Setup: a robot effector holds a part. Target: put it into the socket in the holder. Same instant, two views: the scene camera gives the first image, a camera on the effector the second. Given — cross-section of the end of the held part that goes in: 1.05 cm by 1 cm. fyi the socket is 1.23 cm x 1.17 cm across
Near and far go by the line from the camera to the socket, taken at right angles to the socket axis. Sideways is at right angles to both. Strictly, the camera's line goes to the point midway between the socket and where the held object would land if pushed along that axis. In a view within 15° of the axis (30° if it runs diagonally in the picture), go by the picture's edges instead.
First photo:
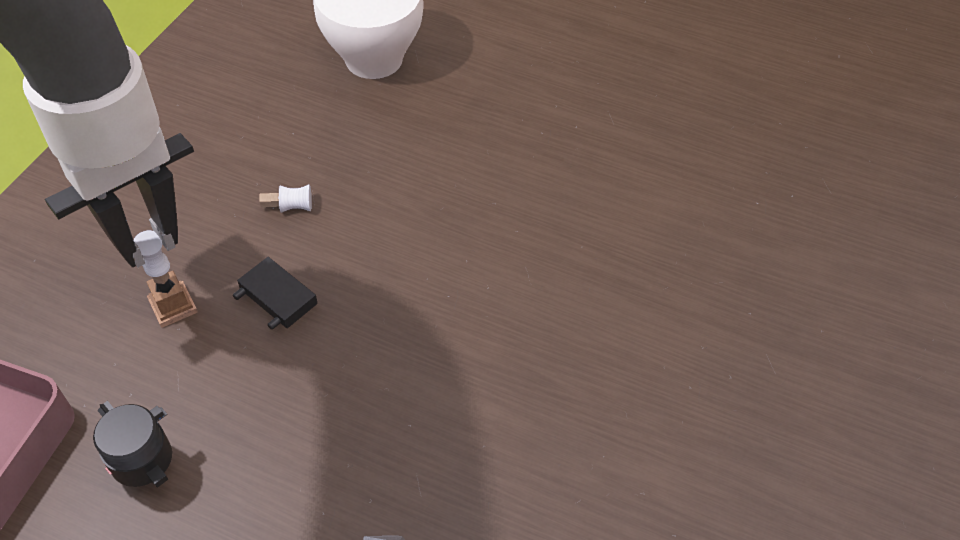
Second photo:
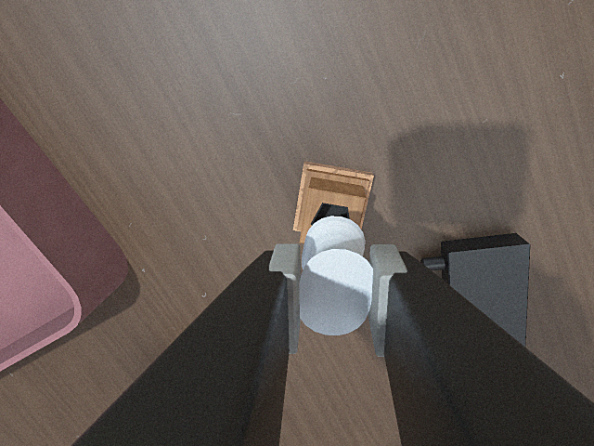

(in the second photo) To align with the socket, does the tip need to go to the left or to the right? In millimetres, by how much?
0.1 mm right

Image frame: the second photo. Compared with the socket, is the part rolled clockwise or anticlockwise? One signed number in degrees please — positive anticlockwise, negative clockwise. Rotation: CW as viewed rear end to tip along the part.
-1

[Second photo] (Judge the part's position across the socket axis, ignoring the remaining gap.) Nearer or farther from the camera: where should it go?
nearer

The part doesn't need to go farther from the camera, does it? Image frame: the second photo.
No, it doesn't.

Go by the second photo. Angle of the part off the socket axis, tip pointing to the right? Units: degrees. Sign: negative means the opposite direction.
-1

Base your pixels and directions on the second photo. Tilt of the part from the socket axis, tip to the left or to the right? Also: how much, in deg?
1 degree left
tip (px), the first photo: (161, 278)
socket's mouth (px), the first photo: (164, 285)
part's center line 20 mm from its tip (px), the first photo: (154, 259)
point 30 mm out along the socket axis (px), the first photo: (153, 258)
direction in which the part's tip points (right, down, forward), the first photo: [-0.02, 0.62, 0.78]
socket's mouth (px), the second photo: (331, 221)
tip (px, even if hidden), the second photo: (331, 233)
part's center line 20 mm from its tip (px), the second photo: (333, 261)
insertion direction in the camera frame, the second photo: [0.09, -0.35, 0.93]
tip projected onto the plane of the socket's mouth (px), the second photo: (331, 223)
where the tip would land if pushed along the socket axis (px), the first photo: (164, 286)

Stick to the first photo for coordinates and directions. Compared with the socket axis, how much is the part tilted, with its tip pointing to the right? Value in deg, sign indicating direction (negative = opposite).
-1
